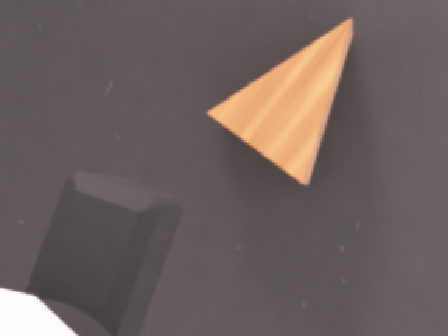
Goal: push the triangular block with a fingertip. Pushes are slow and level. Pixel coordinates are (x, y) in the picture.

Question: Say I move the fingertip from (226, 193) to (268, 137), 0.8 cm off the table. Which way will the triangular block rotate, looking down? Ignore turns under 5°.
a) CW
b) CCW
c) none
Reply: c
